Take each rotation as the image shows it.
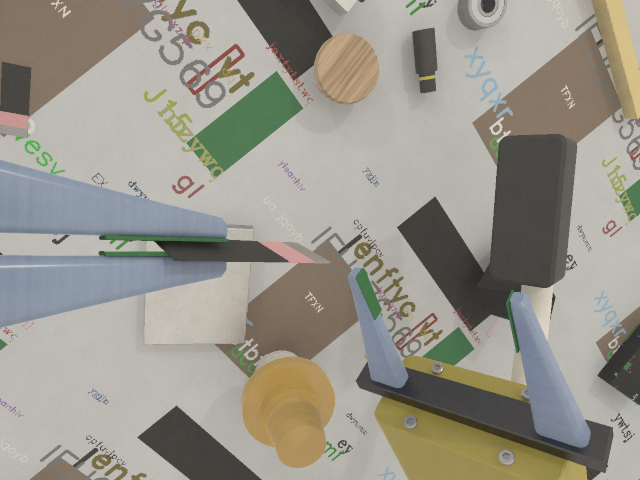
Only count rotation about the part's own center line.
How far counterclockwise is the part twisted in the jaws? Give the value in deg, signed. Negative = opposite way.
-19
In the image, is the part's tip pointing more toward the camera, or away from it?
Away
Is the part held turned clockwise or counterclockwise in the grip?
Clockwise
